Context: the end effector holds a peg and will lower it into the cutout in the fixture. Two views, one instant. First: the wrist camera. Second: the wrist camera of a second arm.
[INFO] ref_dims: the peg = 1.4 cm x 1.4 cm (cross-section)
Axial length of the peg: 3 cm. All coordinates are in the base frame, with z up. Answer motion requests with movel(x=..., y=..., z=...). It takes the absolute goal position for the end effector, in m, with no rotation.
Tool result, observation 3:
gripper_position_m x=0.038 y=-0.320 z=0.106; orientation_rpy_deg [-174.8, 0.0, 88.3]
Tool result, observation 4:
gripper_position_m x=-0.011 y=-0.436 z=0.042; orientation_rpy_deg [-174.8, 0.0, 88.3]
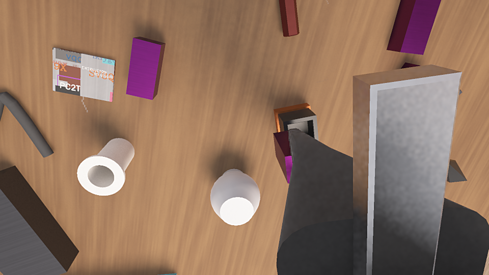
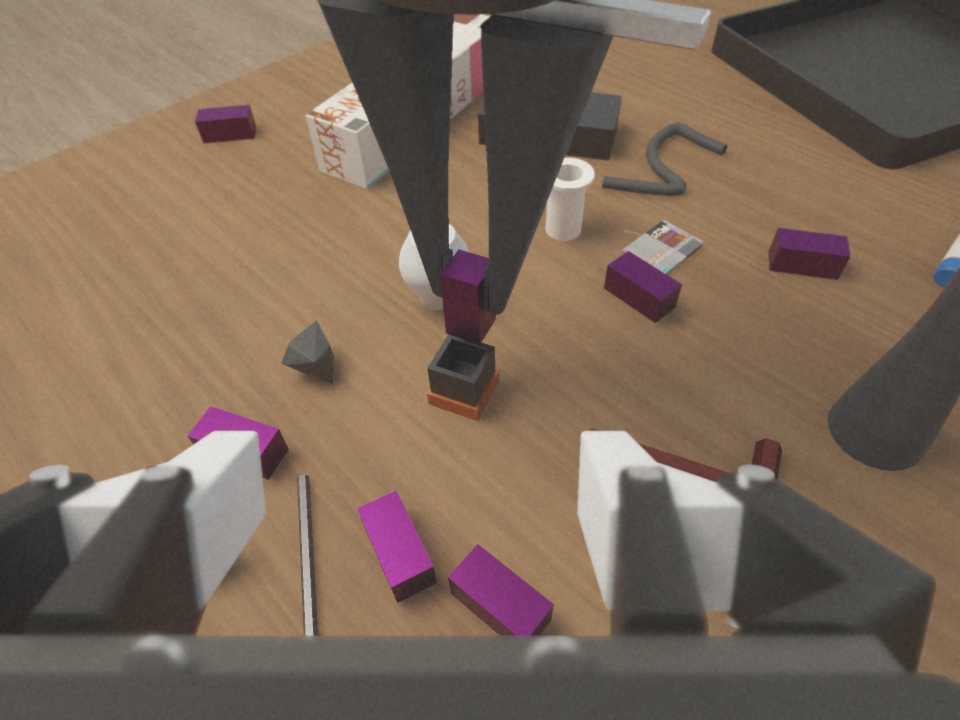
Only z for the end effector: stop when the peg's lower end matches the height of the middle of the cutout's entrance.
movel(x=-0.011, y=-0.436, z=0.035)
